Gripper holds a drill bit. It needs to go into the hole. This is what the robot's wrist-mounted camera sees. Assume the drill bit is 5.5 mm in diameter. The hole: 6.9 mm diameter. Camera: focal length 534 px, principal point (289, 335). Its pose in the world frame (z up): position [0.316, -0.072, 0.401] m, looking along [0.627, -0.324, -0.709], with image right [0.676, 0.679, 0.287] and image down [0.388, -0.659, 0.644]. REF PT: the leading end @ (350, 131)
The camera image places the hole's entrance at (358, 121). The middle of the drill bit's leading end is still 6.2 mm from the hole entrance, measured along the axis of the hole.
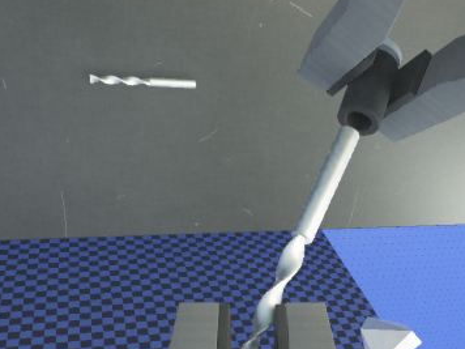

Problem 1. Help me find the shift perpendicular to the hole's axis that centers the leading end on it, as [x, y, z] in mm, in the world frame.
[3.4, -1.5, -1.6]

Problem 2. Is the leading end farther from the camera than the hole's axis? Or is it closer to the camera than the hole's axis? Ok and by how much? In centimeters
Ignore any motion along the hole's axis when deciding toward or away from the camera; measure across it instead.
0.4 cm closer

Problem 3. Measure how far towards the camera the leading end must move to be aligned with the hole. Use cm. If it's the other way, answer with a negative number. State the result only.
-0.4

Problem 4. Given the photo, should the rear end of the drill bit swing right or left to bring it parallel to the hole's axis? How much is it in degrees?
6° right

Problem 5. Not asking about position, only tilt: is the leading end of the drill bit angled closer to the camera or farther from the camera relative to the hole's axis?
Closer

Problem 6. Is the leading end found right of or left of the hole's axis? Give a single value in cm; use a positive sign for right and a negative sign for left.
-0.1

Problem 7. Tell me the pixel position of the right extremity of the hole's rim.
(370, 126)

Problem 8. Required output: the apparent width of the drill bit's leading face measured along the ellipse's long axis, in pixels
17

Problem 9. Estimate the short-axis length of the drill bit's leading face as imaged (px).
10

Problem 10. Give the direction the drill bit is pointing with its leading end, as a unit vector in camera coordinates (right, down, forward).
[0.40, -0.90, 0.16]

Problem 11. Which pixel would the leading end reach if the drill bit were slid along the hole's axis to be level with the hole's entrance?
(356, 111)

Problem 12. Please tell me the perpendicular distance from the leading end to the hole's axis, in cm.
0.4

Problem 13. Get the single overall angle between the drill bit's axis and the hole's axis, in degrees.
7
